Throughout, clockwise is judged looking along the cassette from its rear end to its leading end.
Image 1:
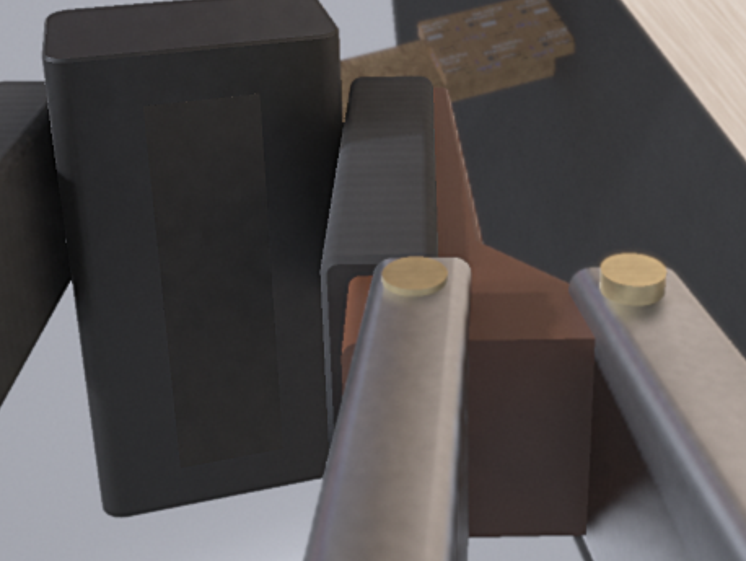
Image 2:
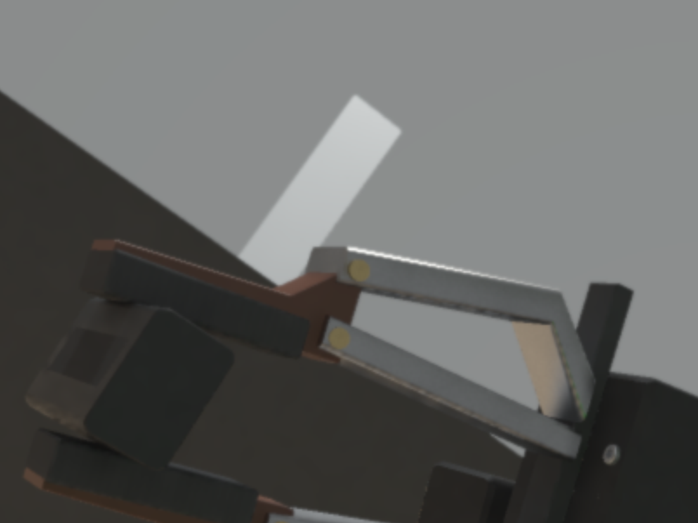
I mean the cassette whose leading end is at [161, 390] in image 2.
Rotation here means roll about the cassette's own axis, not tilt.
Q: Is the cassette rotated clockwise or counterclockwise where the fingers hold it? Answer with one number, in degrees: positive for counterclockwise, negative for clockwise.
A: 15
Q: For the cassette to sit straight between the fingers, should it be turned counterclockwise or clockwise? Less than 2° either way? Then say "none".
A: Clockwise
